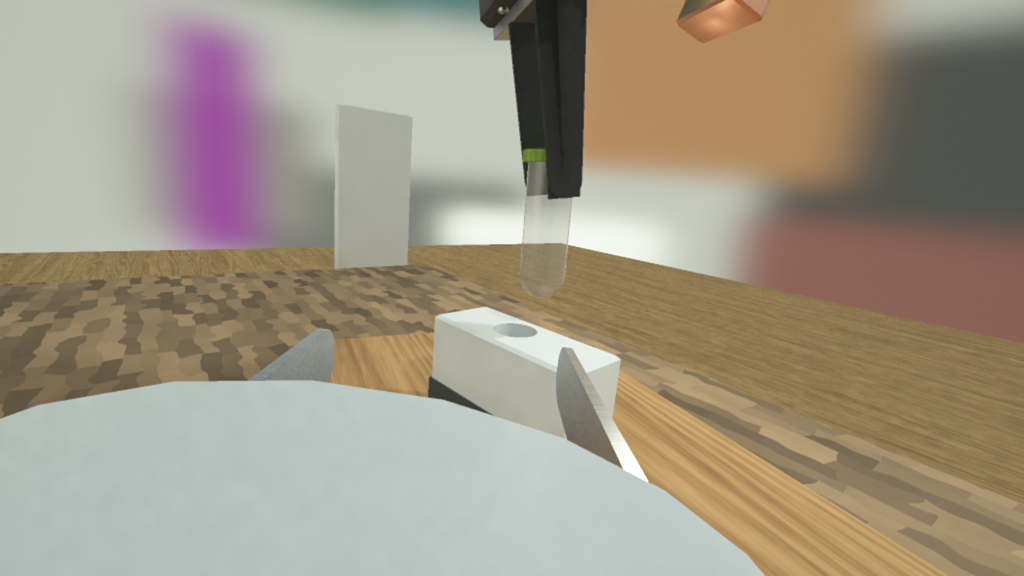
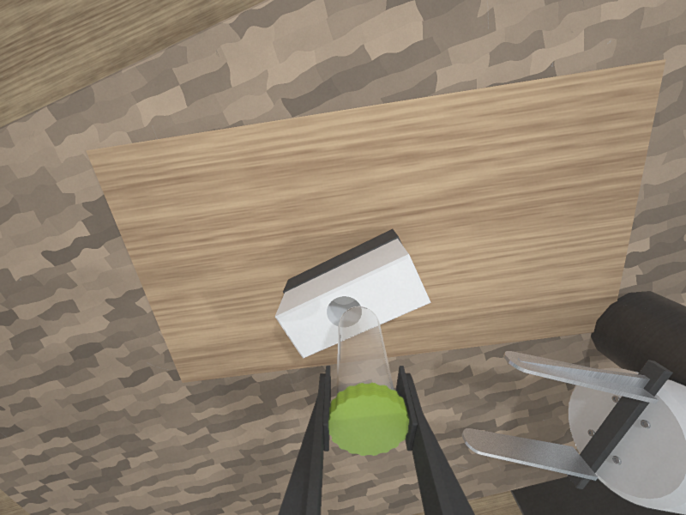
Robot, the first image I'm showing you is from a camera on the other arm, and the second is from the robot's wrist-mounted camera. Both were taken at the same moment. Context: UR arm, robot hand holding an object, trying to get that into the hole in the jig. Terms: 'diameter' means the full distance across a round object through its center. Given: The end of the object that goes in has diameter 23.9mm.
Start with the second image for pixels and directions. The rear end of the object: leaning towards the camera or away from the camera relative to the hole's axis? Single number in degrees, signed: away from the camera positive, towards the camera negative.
0
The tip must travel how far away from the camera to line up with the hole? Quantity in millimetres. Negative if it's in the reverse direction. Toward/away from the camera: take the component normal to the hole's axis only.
+9
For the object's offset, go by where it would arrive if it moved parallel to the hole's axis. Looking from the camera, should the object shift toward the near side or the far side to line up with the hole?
Far side
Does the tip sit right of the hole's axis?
yes
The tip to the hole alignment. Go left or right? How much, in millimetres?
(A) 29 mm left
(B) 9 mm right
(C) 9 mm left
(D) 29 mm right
C
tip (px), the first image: [540, 296]
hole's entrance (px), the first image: [515, 330]
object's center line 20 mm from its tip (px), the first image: [543, 259]
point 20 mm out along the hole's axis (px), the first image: [518, 295]
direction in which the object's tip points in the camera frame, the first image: [-0.07, 0.98, 0.20]
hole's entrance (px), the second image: [344, 312]
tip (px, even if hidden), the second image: [358, 316]
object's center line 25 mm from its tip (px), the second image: [360, 341]
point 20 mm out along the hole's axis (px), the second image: [344, 328]
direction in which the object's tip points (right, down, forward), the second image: [0.00, -0.34, 0.94]
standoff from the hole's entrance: 21 mm
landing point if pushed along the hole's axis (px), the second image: [356, 299]
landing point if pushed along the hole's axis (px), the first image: [536, 334]
